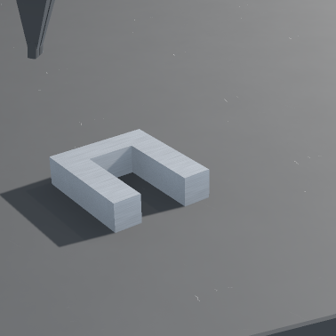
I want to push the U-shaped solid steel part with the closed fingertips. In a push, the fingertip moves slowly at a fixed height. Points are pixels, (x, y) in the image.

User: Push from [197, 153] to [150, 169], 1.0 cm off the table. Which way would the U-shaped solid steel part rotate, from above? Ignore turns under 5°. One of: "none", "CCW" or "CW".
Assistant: none
